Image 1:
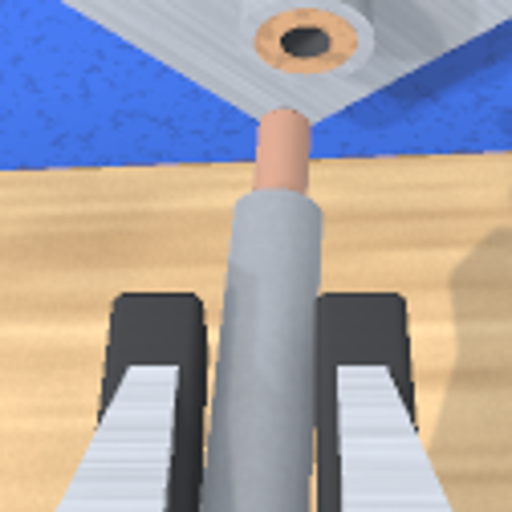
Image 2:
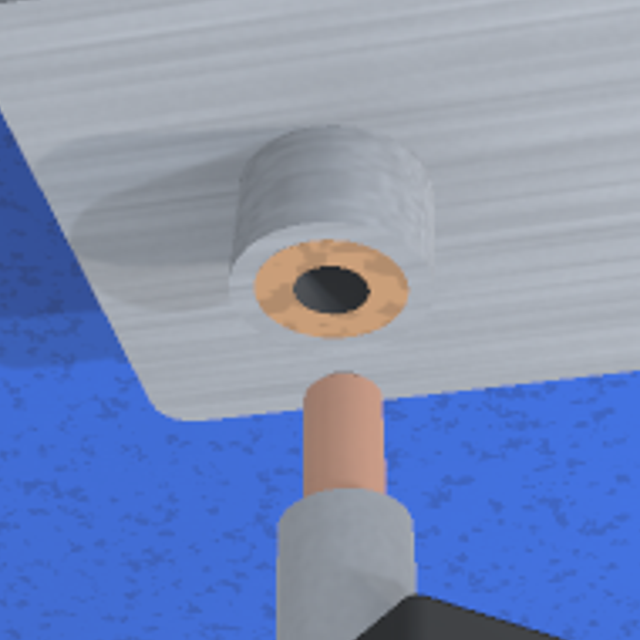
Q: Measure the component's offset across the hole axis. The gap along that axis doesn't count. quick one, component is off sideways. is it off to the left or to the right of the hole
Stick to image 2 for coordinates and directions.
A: to the right
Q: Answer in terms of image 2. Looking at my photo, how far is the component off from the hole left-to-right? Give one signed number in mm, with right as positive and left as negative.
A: +1 mm
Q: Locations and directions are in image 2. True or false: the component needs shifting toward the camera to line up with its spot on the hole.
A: False
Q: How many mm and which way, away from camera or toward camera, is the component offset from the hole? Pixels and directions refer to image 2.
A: 2 mm toward the camera.
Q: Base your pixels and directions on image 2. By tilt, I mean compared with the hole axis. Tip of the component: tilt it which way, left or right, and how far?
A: 3° to the right
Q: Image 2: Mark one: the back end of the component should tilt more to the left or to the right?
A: left
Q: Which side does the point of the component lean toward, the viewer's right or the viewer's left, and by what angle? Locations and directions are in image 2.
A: The viewer's left, 3°
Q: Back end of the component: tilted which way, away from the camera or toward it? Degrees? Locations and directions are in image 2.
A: Toward the camera, 3°
